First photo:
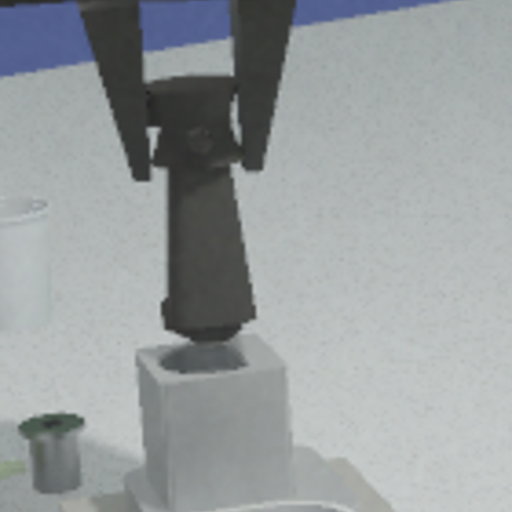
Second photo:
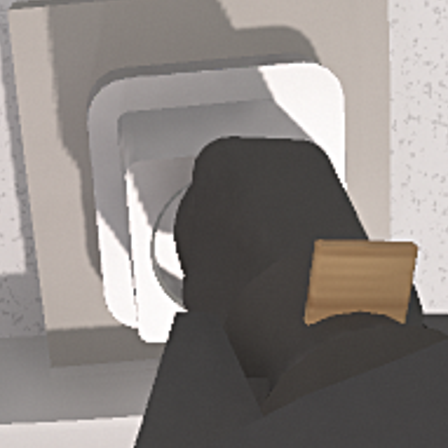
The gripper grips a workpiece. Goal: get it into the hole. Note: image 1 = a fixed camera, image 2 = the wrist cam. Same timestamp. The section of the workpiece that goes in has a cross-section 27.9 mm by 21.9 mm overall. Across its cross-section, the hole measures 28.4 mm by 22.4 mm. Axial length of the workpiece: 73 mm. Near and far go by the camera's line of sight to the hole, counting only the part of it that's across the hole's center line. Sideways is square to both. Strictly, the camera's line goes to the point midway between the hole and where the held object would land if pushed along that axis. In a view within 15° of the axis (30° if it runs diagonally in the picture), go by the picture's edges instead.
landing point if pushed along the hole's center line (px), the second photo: (244, 212)
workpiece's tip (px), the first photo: (213, 337)
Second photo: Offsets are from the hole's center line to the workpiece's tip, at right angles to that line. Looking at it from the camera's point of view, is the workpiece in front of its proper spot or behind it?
front
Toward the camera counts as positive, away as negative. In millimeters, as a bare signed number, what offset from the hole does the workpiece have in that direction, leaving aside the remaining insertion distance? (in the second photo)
5.0
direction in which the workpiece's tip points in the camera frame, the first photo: [0.06, 0.95, 0.29]
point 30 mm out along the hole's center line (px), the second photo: (262, 320)
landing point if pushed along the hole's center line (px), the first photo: (214, 350)
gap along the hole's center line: 3.8 mm
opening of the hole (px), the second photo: (231, 247)
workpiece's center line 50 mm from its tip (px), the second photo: (317, 352)
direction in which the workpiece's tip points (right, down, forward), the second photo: [-0.01, -0.23, 0.97]
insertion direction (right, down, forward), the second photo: [-0.01, -0.24, 0.97]
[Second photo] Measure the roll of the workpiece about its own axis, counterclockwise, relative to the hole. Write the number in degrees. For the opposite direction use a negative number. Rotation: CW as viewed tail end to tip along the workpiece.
-8
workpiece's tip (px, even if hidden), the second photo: (248, 220)
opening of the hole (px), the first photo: (209, 357)
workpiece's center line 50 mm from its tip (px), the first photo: (198, 166)
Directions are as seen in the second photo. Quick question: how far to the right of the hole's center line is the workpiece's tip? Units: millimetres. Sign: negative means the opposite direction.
5.0
